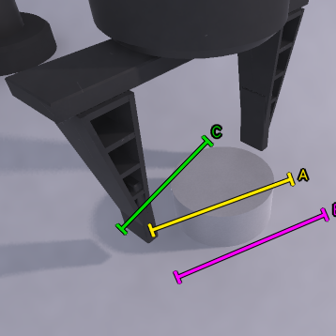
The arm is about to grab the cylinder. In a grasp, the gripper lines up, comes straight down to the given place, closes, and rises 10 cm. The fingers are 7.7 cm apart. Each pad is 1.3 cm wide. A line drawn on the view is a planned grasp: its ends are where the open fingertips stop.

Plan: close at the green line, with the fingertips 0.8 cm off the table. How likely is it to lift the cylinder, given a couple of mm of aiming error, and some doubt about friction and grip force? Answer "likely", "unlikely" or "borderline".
unlikely
